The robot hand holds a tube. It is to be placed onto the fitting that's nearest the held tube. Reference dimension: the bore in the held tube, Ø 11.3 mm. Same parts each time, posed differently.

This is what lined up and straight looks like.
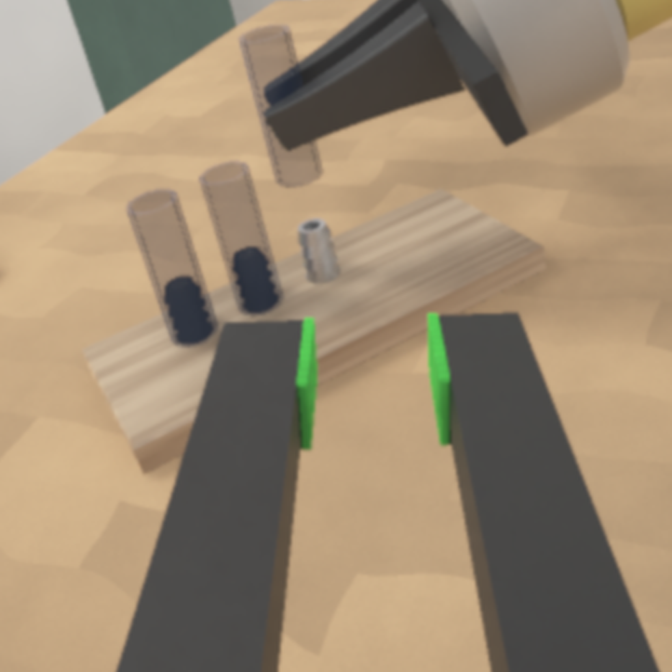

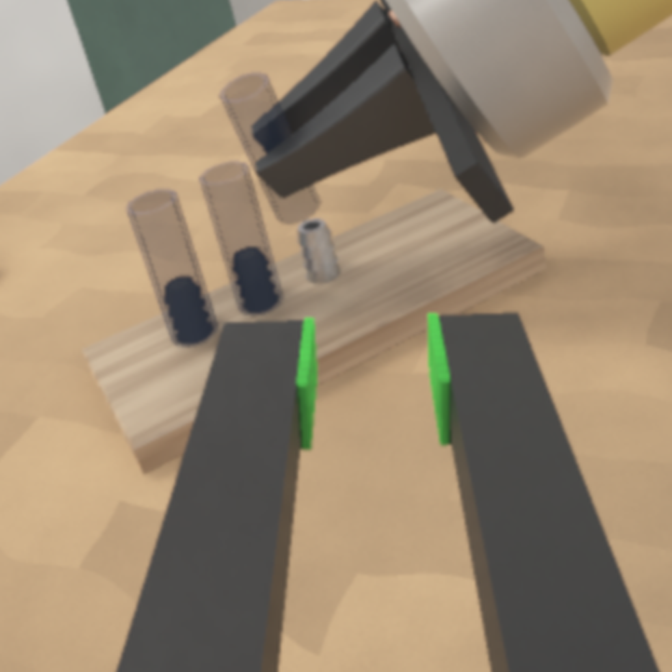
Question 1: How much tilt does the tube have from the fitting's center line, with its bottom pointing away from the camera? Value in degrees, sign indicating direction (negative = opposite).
+9.4
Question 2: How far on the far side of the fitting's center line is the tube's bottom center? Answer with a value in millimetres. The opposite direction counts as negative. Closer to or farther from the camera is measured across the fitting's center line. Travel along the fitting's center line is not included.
+0.5
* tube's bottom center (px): (298, 208)
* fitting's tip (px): (311, 225)
